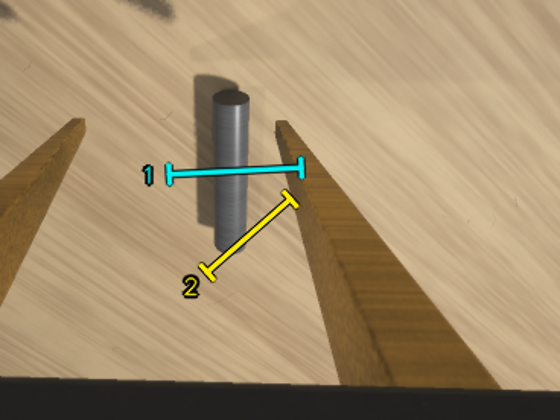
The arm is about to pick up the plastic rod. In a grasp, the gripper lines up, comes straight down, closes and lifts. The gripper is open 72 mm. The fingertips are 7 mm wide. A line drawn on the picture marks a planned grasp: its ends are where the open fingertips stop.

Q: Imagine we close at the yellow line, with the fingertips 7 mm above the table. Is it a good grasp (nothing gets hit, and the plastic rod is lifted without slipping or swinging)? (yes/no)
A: no
